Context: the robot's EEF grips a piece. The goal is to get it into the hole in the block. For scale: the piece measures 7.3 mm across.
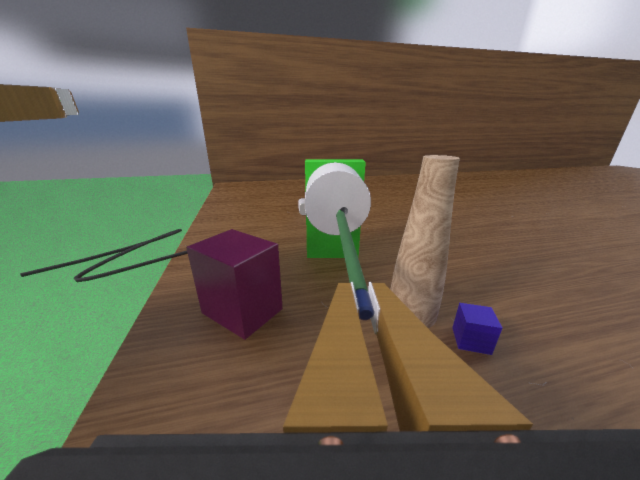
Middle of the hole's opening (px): (343, 211)
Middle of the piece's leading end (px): (339, 210)
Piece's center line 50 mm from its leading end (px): (344, 232)
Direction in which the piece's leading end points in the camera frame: [-0.01, -0.42, 0.91]
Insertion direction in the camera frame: [-0.01, -0.42, 0.91]

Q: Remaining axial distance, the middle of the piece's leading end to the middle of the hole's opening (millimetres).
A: Hard to tell at this size: probably 0 to 16 mm. A closer look would help.
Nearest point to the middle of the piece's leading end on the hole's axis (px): (344, 212)
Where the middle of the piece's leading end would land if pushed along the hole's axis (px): (338, 209)

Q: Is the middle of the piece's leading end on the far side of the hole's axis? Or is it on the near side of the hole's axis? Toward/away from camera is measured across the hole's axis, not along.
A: Near side

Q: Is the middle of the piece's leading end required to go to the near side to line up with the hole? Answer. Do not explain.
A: No

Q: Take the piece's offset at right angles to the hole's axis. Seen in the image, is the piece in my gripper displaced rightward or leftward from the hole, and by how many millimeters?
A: Leftward, 3.6 mm

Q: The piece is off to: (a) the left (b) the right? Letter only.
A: a

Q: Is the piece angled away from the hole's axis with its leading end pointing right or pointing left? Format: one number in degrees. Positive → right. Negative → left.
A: 0.0

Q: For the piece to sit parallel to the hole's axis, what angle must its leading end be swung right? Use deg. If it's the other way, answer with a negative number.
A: 0.0
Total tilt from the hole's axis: 0.0°
